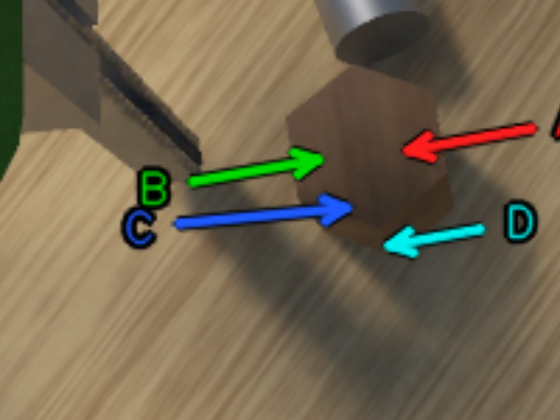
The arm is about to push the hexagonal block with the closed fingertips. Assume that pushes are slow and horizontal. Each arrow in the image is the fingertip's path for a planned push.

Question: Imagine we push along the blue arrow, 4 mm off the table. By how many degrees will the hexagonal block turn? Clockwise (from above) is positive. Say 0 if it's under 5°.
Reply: -8
